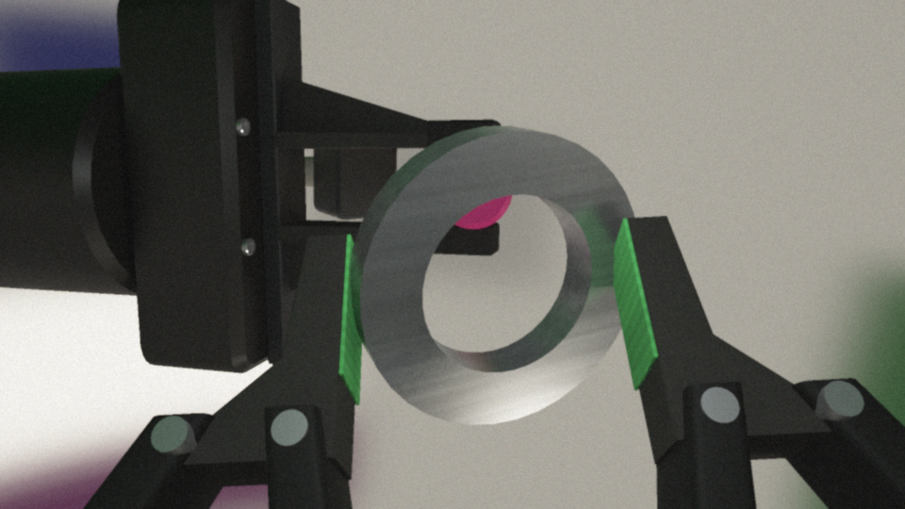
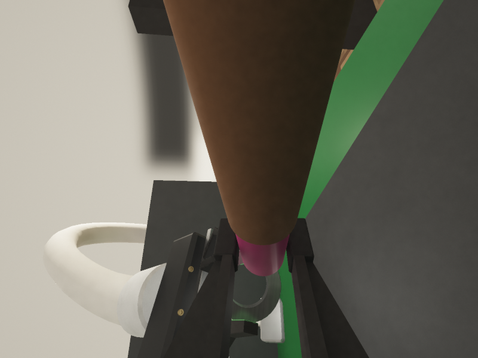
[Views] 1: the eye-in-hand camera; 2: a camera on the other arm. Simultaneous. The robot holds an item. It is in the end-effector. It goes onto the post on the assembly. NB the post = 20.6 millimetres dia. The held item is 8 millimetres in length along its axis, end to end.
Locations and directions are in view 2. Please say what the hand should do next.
Tilt the item's rear end 6° right and 20° closer to the camera, pivoting on its leading end. Shift the item 11 mm right. Then push it straight on.
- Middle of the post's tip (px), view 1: [474, 190]
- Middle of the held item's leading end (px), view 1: [490, 271]
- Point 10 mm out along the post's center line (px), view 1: [477, 192]
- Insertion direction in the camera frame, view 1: [-0.05, -0.14, 0.99]
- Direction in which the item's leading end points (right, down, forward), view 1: [-0.37, -0.28, 0.89]
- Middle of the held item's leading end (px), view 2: [247, 284]
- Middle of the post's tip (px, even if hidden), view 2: [262, 254]
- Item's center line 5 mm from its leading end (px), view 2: [247, 283]
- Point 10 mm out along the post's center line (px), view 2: [262, 260]
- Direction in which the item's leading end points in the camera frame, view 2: [0.05, -0.30, -0.95]
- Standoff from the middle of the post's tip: 61 mm
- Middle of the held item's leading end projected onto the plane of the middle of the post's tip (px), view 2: [240, 258]
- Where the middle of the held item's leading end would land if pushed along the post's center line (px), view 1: [466, 232]
